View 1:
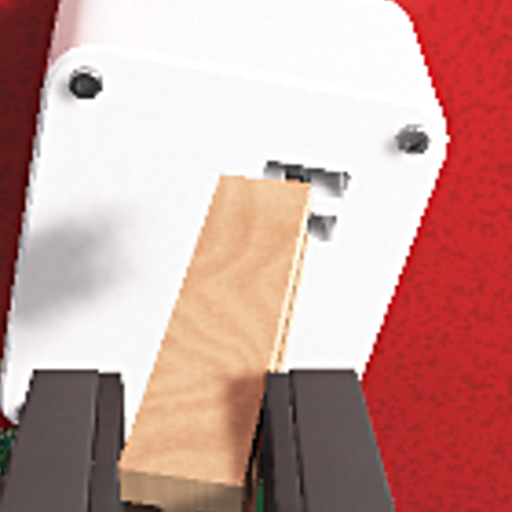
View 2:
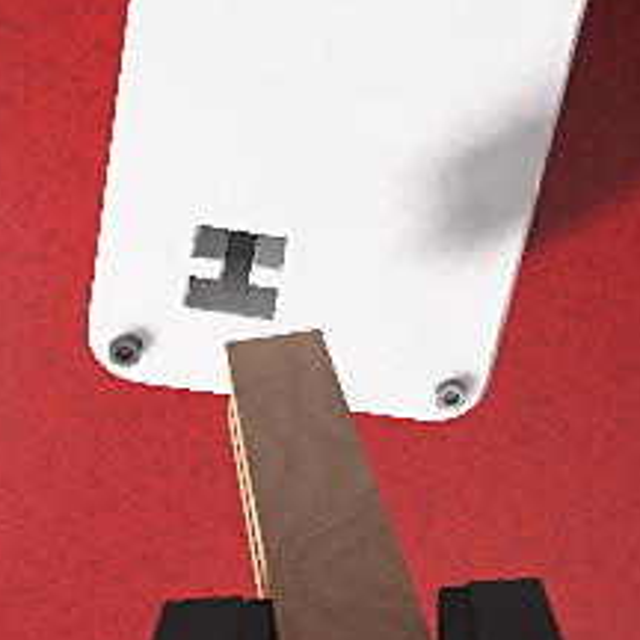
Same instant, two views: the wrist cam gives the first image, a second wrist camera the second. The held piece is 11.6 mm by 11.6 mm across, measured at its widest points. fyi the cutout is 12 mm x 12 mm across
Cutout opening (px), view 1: x=297, y=202
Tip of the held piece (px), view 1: x=264, y=217
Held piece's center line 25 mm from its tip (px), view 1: x=231, y=336
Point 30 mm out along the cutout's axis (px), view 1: x=316, y=342
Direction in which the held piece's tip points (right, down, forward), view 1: [0.20, -0.54, 0.82]
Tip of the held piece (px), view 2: x=275, y=376
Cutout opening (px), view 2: x=236, y=272
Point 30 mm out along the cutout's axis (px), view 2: x=208, y=401
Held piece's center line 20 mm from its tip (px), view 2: x=302, y=483
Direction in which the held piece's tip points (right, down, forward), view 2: [-0.28, -0.32, 0.91]
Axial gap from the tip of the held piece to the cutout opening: 13.9 mm
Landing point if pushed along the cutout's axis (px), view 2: x=281, y=320
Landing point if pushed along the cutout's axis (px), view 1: x=258, y=159
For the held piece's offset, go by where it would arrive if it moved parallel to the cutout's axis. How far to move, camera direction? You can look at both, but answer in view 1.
8.0 mm away from the camera.
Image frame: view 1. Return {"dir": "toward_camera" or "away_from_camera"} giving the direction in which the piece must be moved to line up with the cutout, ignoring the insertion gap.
{"dir": "away_from_camera"}
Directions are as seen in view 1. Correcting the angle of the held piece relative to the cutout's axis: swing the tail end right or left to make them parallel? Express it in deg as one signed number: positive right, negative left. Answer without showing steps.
+11
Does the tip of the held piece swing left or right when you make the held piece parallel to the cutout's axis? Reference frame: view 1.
Left
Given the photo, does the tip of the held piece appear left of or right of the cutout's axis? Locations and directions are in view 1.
Left
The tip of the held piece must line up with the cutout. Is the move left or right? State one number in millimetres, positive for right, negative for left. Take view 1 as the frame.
+4.7
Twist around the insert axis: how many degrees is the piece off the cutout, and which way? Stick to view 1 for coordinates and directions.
12°, counterclockwise
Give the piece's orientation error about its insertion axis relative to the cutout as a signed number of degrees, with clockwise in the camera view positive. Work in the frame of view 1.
-12°
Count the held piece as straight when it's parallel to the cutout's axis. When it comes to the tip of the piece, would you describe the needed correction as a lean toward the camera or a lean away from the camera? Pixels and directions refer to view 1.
Toward
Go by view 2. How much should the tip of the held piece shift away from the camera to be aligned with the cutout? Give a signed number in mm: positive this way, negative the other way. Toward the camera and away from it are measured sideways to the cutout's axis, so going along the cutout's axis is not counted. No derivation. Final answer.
-6.2
